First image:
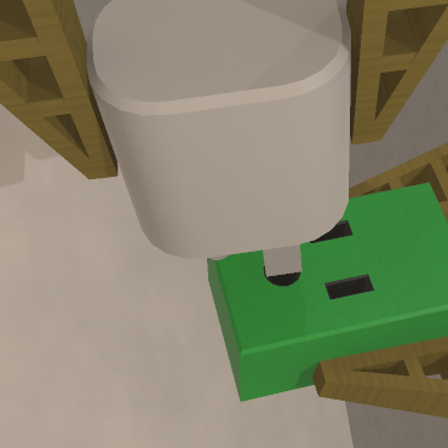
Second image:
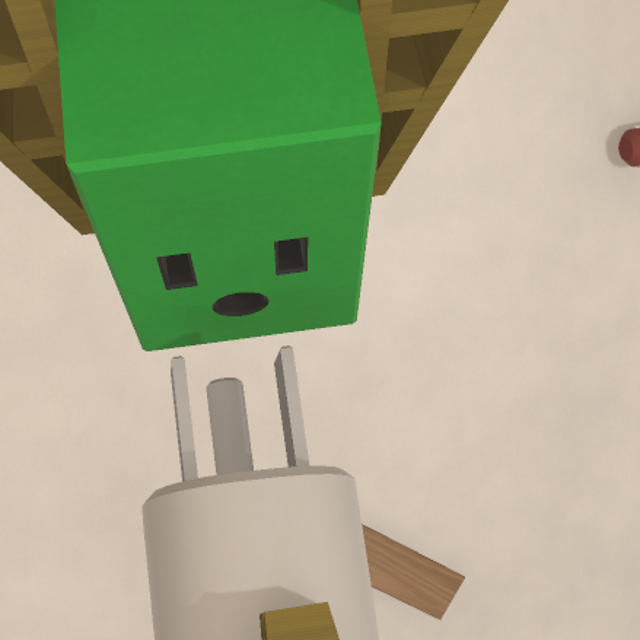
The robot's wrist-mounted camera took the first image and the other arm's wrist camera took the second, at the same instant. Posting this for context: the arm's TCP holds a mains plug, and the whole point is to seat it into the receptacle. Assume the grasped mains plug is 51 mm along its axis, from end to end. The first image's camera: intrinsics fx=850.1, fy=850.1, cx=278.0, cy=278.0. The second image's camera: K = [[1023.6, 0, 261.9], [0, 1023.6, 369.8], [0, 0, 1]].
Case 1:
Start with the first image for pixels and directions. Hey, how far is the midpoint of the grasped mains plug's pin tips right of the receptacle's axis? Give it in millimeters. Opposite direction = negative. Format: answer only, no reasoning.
-11.5
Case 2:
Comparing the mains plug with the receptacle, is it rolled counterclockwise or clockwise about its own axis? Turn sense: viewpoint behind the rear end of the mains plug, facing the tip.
Clockwise
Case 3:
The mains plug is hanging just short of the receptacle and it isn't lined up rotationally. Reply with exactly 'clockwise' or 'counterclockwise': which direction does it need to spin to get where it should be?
counterclockwise
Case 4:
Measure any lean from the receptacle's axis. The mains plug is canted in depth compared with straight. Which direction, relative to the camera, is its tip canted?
Away from the camera
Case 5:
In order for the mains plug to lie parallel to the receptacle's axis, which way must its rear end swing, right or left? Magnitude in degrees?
Right, 5°
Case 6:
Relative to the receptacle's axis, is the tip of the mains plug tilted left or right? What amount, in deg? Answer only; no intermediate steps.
Right, 5°
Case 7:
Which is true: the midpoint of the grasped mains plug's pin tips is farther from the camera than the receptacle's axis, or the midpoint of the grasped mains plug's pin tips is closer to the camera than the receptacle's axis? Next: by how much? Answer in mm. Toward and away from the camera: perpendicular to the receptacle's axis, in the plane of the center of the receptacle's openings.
Closer, 0.9 mm
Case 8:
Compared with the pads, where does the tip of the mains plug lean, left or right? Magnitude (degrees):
Right, 1°
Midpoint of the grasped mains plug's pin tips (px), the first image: (250, 245)
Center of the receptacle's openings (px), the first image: (312, 264)
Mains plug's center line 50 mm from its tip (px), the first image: (216, 34)
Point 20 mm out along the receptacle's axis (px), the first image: (320, 198)
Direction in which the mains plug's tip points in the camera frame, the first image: [0.06, 0.51, 0.86]
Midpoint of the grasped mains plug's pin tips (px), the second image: (227, 369)
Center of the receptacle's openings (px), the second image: (237, 284)
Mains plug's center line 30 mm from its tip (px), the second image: (257, 616)
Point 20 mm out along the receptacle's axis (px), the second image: (259, 449)
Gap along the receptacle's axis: 6.1 mm
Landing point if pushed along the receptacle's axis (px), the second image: (221, 324)
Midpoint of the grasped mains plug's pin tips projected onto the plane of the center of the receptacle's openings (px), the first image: (250, 264)
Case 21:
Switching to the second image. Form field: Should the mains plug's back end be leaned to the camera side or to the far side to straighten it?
The back end should be leaned 5° to the camera side.
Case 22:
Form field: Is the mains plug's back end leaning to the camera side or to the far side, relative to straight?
The back end leans 5° to the far side.
